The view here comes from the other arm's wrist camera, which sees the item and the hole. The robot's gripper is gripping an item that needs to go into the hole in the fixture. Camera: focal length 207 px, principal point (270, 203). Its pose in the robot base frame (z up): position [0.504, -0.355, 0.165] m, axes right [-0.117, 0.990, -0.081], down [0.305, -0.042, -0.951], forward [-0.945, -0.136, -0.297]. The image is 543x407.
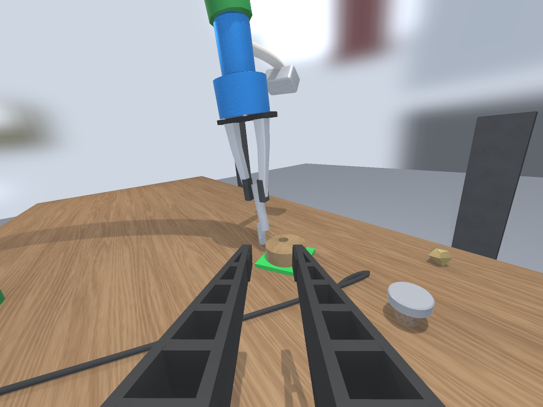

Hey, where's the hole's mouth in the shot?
(283, 239)

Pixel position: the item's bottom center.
(265, 229)

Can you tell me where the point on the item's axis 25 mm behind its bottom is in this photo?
(261, 213)

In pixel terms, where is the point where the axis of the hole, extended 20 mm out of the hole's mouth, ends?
(282, 226)

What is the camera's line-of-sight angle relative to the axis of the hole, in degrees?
63°

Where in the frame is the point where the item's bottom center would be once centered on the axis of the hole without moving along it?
(282, 232)

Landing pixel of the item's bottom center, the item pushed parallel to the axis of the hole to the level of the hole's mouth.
(266, 236)

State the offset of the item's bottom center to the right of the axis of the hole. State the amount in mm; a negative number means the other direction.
-24.7

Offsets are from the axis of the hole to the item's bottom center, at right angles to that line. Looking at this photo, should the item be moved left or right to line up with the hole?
It should be moved right.

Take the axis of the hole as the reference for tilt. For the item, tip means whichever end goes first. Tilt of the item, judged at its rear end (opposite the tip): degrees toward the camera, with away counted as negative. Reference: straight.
-11°

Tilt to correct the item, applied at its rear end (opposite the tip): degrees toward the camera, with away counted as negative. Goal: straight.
11°

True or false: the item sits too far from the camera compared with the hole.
True

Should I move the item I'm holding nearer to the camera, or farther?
I should move it nearer.

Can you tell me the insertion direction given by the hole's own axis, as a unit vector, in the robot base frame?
[0.00, 0.00, -1.00]

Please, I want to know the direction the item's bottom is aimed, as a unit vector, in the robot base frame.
[0.16, 0.15, -0.98]

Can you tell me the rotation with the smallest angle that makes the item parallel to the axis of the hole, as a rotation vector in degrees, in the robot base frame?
[-9, 10, 0]

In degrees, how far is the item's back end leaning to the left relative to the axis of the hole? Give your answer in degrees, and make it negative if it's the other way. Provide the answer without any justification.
7

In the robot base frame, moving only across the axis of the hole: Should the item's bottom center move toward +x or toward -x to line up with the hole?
+x
